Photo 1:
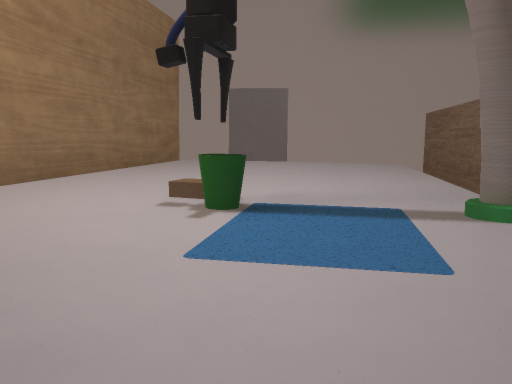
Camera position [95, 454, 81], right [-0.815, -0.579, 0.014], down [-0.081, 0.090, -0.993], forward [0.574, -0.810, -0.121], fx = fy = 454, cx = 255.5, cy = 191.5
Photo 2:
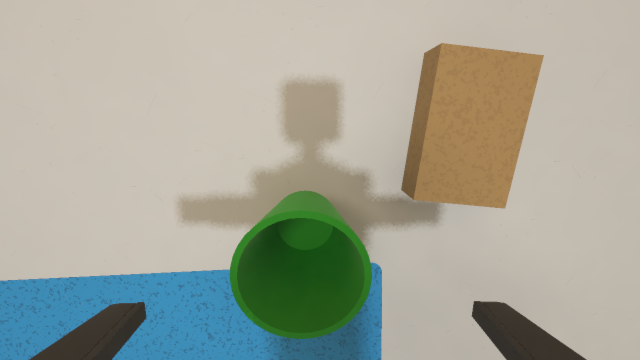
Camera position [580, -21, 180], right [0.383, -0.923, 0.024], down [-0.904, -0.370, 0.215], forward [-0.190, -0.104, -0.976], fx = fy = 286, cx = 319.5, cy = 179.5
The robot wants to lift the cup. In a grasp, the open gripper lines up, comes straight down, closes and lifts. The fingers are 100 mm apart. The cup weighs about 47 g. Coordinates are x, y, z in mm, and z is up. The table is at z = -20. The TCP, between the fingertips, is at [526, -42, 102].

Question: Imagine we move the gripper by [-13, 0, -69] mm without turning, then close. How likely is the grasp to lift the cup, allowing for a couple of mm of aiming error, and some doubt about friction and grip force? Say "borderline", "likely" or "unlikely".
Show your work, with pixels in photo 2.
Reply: Open fingertips: [212, 245] and [393, 245]
Their height above the table: 53 mm
Way in: clear.
The fingers overlap it by 22 mm from their tips.
Width at the pads: 66 mm
Once gripped, the pads press on it head-on.
Weight: about 47 g
Center of mass: [303, 242], 6 mm horizontally from the middle of where it's gripped
The pads can hold that.
Answer: likely
